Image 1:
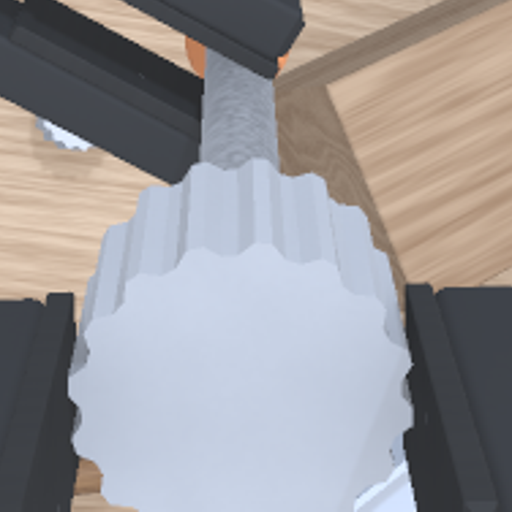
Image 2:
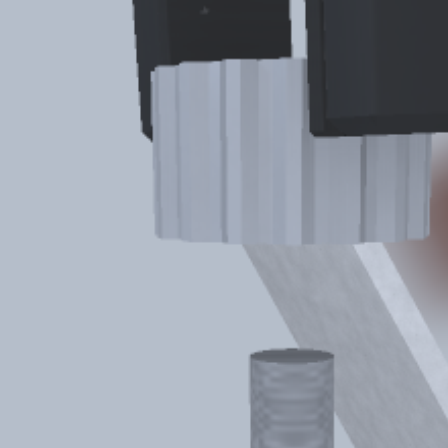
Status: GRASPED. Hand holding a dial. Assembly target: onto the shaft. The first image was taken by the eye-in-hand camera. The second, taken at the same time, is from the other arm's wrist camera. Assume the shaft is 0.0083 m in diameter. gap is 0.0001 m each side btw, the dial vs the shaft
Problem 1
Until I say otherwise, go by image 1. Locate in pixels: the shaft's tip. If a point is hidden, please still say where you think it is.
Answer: (240, 235)

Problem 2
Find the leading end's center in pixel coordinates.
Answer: (240, 299)

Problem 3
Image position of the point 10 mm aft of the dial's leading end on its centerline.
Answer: (241, 365)

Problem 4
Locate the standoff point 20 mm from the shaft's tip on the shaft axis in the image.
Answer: (241, 353)

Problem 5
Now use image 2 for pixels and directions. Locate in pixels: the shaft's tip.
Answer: (292, 355)

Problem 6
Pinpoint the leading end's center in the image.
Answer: (292, 235)

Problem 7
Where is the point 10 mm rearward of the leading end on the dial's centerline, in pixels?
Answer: (292, 127)

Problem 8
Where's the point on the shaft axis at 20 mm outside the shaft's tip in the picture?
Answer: (292, 145)

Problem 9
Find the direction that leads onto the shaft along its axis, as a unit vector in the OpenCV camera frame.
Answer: [0.00, 0.98, 0.19]

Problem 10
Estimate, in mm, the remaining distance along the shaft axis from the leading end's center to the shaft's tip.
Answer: 12 mm

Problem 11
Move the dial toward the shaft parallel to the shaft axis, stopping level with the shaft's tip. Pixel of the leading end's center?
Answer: (292, 355)

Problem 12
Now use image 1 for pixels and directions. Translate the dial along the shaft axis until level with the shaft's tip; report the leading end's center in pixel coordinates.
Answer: (240, 235)

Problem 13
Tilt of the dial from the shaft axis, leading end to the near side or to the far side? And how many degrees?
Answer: 0°

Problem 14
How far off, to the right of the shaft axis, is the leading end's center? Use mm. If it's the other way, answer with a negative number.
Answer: 0
